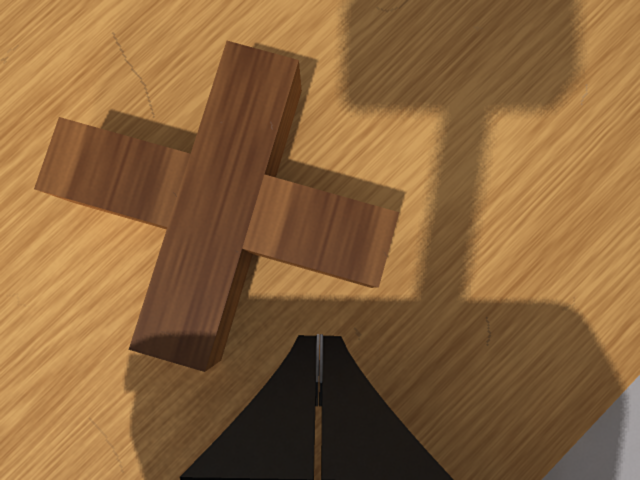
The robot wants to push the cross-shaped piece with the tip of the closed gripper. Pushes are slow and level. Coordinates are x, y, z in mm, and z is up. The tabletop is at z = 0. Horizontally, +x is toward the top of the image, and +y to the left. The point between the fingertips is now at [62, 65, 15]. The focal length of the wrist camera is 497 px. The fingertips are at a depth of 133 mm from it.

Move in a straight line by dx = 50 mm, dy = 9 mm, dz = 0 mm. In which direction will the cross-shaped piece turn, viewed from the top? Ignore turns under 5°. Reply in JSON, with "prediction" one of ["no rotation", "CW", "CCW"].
{"prediction": "CCW"}
